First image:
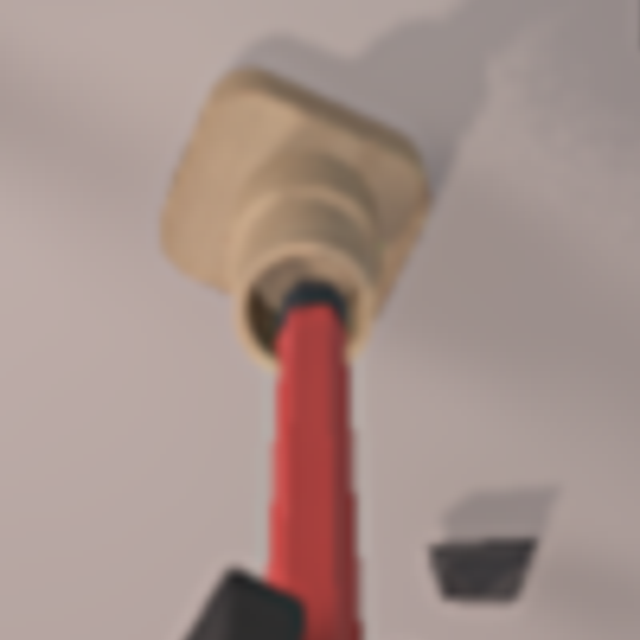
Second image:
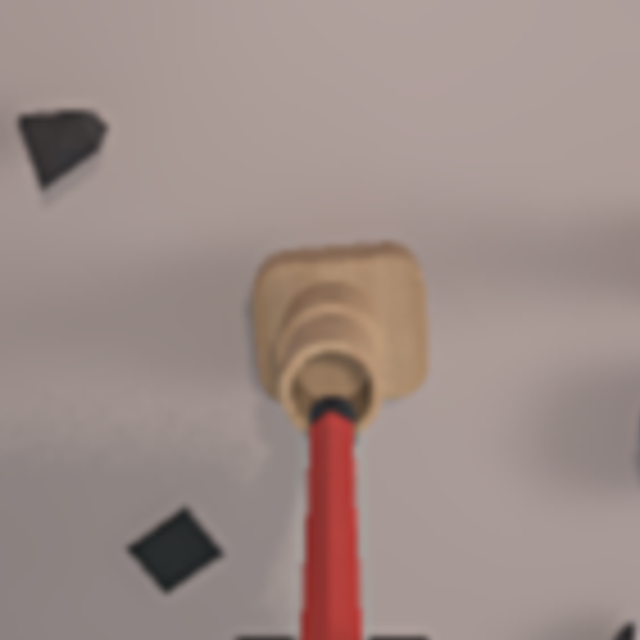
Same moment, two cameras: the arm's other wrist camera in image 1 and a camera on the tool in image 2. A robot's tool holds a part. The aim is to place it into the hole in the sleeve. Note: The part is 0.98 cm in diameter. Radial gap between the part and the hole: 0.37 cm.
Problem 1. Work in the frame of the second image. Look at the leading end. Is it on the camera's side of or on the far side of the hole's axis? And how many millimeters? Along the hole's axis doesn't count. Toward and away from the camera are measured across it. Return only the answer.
3.0 mm to the far side
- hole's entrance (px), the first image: (304, 312)
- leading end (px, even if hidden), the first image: (313, 307)
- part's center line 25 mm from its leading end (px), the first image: (313, 363)
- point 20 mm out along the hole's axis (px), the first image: (303, 356)
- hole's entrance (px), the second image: (332, 392)
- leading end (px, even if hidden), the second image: (332, 415)
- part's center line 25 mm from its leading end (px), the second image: (332, 455)
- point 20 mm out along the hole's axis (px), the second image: (331, 421)
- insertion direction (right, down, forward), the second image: [0.00, -0.45, 0.89]
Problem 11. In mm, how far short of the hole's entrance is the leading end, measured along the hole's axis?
Unclear from this far: about 0 to 30 mm. A closer look would help.
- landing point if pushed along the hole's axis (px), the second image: (332, 407)
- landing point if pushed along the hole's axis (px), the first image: (313, 295)
